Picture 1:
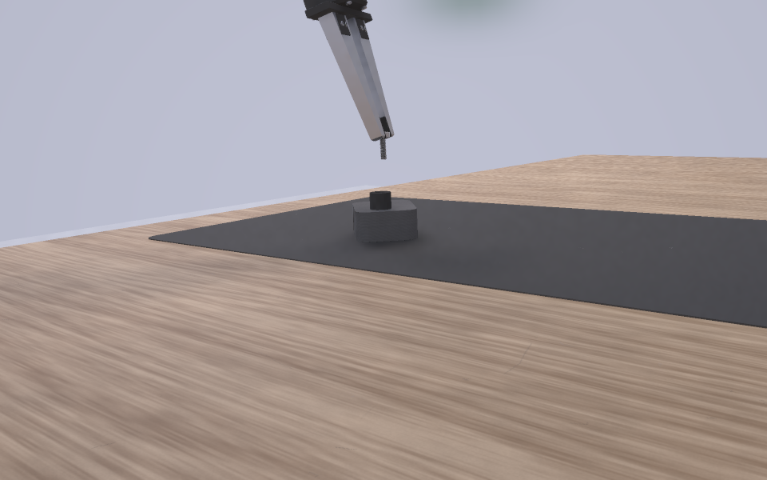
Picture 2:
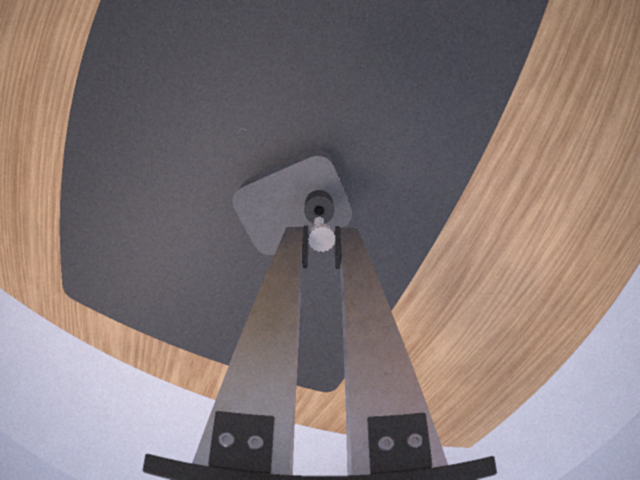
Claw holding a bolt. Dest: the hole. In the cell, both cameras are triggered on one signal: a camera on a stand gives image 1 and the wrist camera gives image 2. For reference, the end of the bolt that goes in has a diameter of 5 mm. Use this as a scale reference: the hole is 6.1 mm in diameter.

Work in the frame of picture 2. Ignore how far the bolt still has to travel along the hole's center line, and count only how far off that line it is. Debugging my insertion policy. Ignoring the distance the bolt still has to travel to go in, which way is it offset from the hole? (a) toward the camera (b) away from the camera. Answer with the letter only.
a
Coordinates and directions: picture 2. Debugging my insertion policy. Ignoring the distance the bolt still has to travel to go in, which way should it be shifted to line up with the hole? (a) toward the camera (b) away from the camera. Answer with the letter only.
b
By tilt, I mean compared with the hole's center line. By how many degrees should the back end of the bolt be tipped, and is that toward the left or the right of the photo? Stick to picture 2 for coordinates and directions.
3°, toward the left.
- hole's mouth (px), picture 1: x=380, y=192
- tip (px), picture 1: x=383, y=159
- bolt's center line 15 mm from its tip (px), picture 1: x=382, y=140
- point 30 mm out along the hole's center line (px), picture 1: x=378, y=154
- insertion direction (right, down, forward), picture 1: [0.04, 0.98, 0.17]
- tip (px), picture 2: x=318, y=221
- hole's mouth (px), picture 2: x=319, y=210
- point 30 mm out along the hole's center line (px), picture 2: x=320, y=232
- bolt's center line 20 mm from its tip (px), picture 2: x=321, y=238
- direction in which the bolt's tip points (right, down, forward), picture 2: [-0.07, -0.43, 0.90]
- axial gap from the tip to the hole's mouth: 26 mm
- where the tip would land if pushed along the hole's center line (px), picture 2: x=318, y=204
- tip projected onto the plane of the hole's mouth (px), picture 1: x=385, y=192
